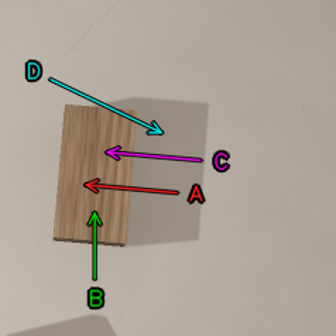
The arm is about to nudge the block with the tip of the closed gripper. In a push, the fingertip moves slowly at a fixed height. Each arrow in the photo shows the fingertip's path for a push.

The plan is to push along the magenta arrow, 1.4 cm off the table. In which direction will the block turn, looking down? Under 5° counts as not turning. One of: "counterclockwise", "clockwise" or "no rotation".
counterclockwise
